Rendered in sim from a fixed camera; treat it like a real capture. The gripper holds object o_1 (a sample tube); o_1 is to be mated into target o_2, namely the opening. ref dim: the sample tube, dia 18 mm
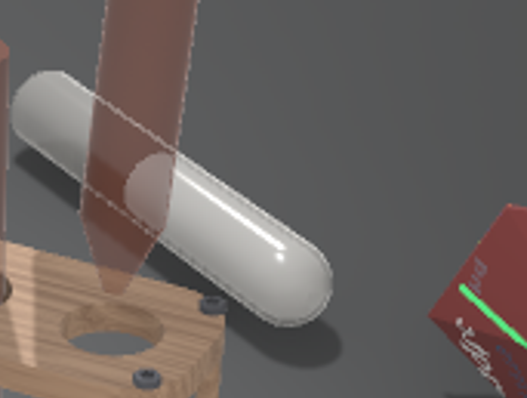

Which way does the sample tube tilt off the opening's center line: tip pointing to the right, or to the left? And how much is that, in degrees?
5° left
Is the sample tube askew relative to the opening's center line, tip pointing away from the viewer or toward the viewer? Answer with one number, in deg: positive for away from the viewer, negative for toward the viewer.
-6
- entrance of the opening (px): [112, 328]
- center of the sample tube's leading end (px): [113, 290]
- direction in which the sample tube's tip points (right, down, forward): [-0.11, 0.95, 0.30]
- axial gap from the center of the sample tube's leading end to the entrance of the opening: 7.6 mm
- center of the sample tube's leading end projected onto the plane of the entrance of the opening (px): [111, 322]
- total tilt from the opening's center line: 8°
